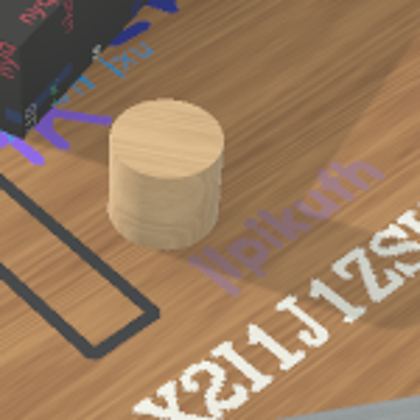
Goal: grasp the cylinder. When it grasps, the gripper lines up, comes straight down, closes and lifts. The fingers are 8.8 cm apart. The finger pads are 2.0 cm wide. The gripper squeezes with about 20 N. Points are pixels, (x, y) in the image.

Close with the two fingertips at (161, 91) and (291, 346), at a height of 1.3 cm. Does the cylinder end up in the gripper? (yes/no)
yes
